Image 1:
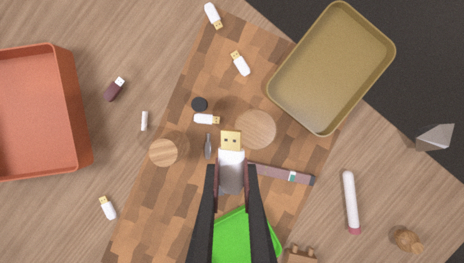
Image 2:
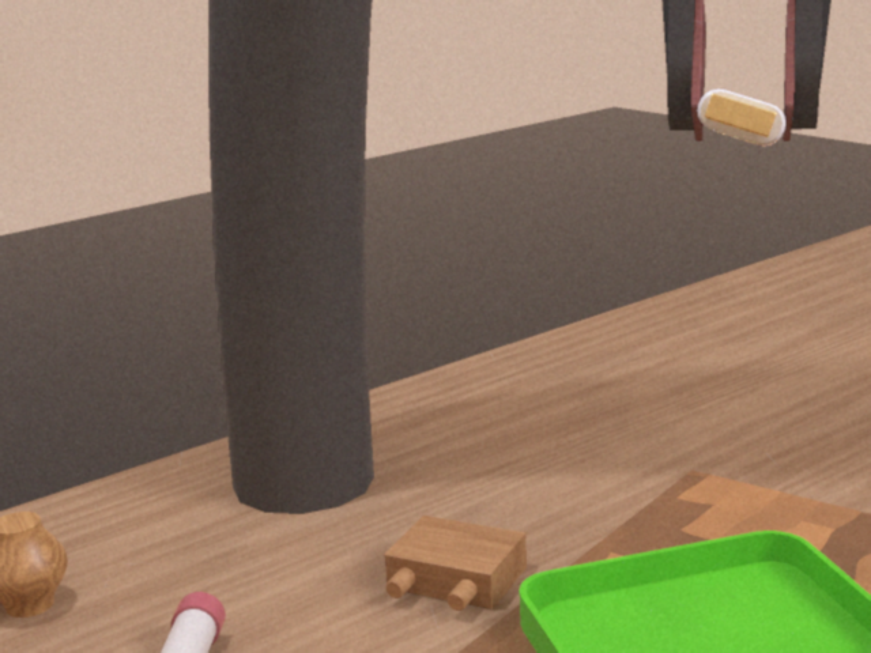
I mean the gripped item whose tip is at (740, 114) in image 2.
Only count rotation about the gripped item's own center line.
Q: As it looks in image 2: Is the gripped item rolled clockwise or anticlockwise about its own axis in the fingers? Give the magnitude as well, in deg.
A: Clockwise, 18°
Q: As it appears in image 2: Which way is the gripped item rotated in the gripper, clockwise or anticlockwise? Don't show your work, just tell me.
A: Clockwise
